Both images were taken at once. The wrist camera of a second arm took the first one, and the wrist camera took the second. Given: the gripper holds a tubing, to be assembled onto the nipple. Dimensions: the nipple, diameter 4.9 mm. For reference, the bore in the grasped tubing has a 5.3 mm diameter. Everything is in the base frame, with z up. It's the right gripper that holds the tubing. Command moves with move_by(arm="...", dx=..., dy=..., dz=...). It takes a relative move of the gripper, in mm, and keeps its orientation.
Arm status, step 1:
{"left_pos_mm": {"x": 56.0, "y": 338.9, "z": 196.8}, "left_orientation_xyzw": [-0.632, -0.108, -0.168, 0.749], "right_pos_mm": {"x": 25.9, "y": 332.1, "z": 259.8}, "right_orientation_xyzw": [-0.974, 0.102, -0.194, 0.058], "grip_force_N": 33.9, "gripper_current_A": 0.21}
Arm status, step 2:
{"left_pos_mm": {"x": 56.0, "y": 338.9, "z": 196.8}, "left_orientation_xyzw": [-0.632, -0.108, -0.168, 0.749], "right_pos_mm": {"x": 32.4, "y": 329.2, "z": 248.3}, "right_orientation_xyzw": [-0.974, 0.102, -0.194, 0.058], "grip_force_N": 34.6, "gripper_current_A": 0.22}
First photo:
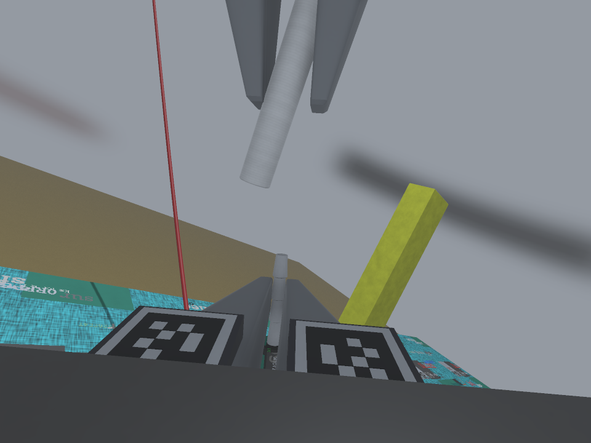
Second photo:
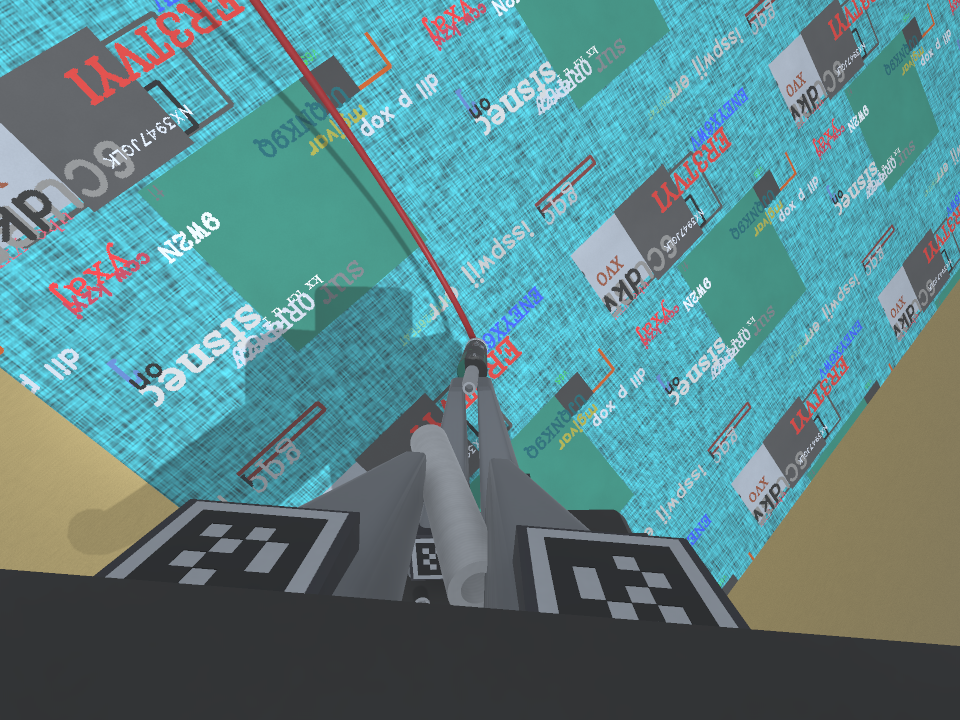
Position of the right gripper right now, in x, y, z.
{"x": 32.4, "y": 329.2, "z": 248.3}
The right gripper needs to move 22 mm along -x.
move_by(arm="right", dx=-22.0, dy=0.0, dz=0.0)
